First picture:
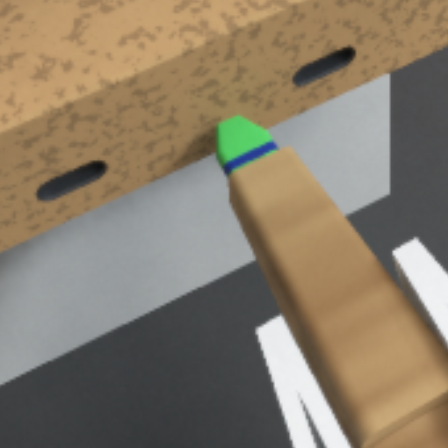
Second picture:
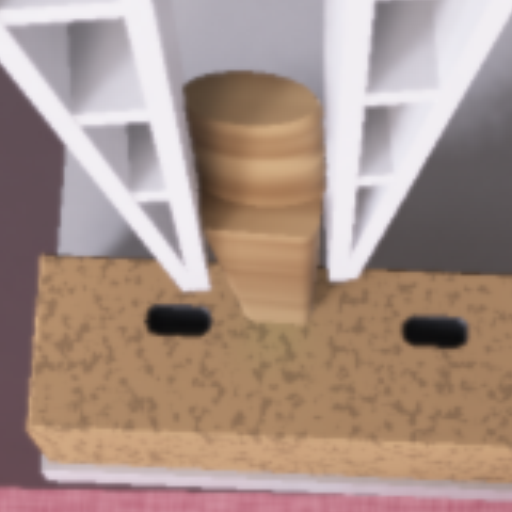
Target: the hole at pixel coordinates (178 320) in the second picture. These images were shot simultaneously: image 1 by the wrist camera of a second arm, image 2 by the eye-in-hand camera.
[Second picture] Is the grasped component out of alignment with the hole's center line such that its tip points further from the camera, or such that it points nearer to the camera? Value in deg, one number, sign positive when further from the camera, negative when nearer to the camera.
-1

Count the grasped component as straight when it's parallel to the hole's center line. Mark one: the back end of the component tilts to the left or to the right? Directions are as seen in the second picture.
left

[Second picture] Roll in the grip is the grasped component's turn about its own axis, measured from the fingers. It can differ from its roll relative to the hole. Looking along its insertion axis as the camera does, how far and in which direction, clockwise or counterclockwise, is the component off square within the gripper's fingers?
It's 10° clockwise off square in the fingers.

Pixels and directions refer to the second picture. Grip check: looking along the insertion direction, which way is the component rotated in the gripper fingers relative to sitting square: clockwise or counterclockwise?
Clockwise

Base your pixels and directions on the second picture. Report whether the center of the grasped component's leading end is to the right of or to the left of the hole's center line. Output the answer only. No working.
Right

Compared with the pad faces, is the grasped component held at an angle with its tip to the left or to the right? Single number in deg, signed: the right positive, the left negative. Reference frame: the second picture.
2
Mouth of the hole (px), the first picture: (324, 66)
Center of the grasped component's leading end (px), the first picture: (228, 122)
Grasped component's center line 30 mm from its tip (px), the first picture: (380, 373)
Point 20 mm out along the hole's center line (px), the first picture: (420, 219)
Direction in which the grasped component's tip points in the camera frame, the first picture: [-0.50, -0.65, 0.58]
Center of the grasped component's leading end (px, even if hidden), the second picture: (284, 315)
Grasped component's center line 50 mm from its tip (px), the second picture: (249, 103)
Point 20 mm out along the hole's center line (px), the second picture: (162, 255)
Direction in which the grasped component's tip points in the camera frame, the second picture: [0.05, 0.20, 0.98]
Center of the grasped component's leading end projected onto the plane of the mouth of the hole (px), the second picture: (284, 318)
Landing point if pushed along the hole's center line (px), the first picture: (224, 116)
